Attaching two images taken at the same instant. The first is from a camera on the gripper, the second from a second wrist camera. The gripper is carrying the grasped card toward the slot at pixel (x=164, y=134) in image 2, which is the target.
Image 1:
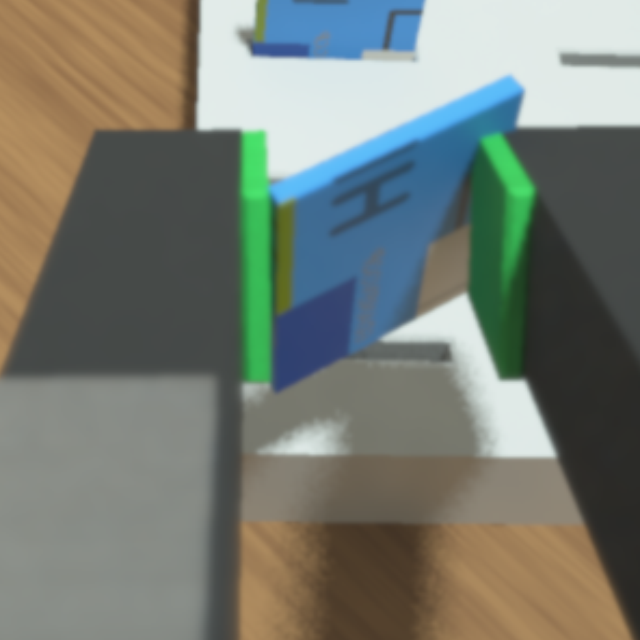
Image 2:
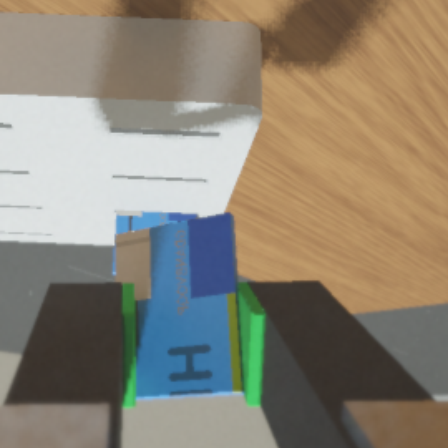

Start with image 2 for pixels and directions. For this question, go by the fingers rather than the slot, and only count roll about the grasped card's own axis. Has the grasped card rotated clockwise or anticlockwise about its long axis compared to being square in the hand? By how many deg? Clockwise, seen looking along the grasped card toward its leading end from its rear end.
Anticlockwise, 29°
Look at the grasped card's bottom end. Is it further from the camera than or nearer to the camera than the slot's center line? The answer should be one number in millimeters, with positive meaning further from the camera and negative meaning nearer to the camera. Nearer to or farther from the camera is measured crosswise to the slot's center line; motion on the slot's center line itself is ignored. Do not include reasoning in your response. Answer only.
-12.6
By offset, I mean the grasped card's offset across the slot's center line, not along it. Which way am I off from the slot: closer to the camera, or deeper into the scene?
Closer to the camera.
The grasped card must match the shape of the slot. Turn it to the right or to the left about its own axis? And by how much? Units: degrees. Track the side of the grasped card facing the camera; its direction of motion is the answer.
Right, 29°
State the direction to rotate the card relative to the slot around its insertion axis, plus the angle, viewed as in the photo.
clockwise, 29°
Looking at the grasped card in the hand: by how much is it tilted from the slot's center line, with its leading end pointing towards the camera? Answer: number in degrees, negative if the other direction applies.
0
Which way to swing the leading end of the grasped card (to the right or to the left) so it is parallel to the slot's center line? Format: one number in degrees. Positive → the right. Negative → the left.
3
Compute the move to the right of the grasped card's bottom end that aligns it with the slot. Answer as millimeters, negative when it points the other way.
-2.0
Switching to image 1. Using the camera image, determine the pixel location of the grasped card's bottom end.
(373, 331)
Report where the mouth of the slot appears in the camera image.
(352, 347)
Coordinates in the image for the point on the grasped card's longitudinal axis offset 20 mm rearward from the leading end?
(388, 219)
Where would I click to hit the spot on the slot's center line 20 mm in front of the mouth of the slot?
(372, 258)
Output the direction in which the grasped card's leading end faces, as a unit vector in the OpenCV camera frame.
[0.00, 0.66, 0.75]
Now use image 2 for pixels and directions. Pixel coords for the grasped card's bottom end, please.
(172, 224)
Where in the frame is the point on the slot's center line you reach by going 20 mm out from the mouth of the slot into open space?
(162, 217)
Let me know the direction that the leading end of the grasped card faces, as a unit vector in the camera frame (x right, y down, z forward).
[-0.01, -0.95, 0.31]
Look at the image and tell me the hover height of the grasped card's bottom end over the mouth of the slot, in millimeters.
26.1 mm
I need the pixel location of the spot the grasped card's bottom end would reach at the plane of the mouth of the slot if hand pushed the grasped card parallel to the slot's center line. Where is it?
(175, 104)
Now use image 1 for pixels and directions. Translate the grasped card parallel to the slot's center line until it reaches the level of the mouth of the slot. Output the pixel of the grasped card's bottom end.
(346, 445)
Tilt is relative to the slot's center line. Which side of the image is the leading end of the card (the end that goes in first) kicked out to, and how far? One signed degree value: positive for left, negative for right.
-3°
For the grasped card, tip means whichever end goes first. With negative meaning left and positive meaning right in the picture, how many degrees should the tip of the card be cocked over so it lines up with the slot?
-3°
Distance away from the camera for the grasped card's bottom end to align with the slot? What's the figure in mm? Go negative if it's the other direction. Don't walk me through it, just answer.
12.7
